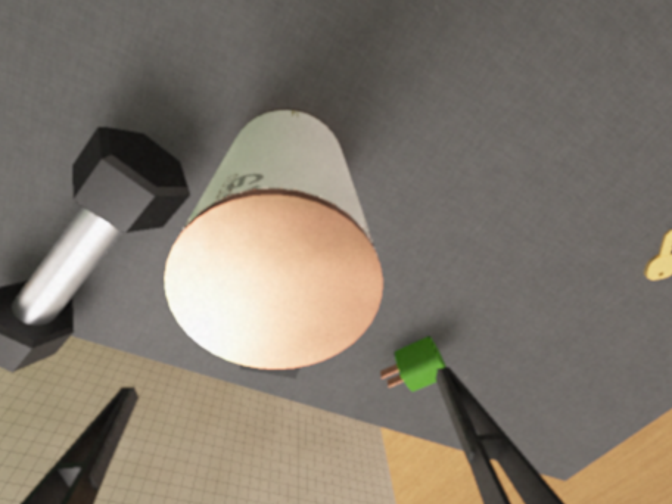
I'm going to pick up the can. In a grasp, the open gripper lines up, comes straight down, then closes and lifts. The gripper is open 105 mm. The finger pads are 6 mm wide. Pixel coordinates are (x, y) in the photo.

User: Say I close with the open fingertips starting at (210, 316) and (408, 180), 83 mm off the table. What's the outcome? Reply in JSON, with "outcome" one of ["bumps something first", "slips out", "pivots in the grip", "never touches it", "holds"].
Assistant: {"outcome": "holds"}
